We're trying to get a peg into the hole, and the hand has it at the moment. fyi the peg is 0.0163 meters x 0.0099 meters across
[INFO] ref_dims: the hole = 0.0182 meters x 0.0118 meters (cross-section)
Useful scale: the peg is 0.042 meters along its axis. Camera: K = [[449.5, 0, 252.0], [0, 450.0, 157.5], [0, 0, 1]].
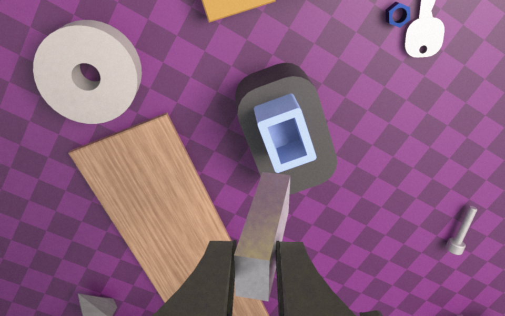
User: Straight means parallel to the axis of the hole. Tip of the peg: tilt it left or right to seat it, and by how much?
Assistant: Left by 18°
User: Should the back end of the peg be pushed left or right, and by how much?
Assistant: Right, 18°
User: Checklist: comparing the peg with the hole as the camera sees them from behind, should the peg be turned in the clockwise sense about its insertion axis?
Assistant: No
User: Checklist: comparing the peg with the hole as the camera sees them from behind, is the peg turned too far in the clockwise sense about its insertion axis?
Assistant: Yes
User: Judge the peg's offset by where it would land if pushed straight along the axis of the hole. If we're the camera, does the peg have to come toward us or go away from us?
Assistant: toward us
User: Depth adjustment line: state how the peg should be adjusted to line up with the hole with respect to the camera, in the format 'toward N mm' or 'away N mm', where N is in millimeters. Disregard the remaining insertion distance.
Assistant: toward 4 mm
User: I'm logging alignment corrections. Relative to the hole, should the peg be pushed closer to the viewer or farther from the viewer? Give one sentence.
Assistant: It should be pushed closer to the viewer.
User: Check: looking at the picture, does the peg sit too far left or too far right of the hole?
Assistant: Too far left
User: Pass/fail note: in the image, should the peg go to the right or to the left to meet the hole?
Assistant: To the right
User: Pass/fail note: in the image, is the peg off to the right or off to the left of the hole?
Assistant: Off to the left
